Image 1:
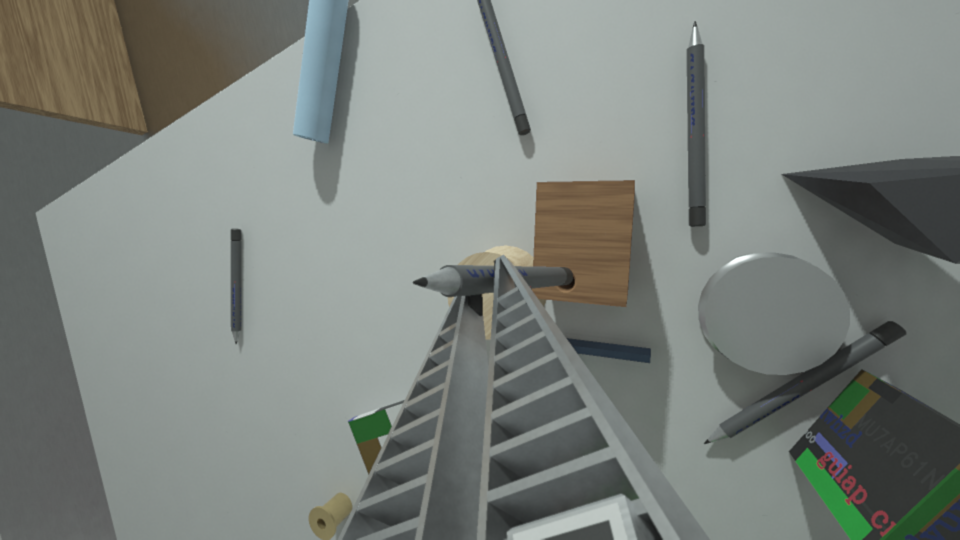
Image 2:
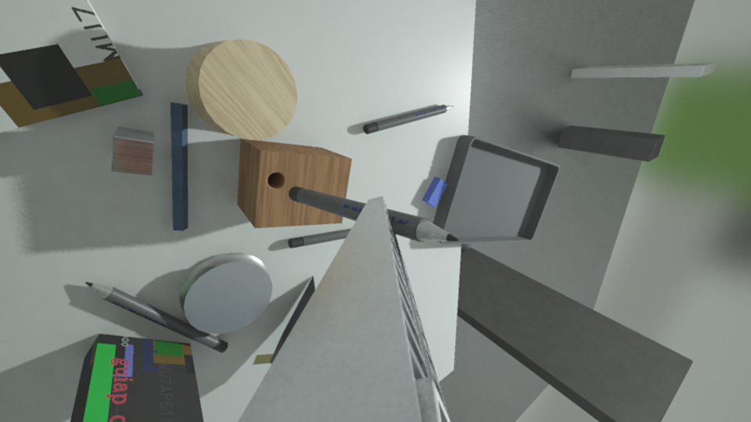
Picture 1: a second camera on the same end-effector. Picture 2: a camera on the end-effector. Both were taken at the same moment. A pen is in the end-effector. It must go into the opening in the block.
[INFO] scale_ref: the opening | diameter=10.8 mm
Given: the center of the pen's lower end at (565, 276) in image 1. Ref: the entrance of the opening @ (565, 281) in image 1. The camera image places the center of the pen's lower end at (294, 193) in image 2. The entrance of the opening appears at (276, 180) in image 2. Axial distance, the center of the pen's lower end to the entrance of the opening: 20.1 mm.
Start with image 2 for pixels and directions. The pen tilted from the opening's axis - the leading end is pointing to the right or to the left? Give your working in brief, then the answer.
Leading end at (294, 193)
50 mm back along its center line: (339, 206)
If it were straight, that would be at (331, 221)
The difference has a component of 9.7 px to the right
At about 1.81 px/mm, that's 9.7 / 1.81 = 5.4 mm
Its rear end leans asin(5.4 / 50) = 6° that way, so its leading end points to the left
=> Left
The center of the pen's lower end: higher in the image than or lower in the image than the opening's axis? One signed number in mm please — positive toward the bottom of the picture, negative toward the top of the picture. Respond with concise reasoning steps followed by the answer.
Leading end at (294, 193), opening at (276, 180)
Gap along the axis ≈ 20.1 mm
Pushed straight in, it lands at (283, 185)
Its miss has a component of 5.7 px toward the bottom of the picture
Scale that way ≈ 1.43 px/mm
Offset = 5.7 / 1.43 = 4.0 mm
=> 4.0
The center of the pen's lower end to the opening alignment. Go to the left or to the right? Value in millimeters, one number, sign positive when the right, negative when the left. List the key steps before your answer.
Leading end at (294, 193), opening at (276, 180)
Gap along the axis ≈ 20.1 mm
Pushed straight in, it lands at (283, 185)
Its miss has a component of 7.1 px to the right
Scale that way ≈ 1.49 px/mm
Offset = 7.1 / 1.49 = 4.8 mm
=> -4.8
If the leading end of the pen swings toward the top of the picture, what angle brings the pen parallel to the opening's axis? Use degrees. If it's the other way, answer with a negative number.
8
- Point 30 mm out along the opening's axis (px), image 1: (555, 288)
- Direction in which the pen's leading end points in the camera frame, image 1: [0.51, 0.00, 0.86]
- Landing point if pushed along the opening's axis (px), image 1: (570, 272)
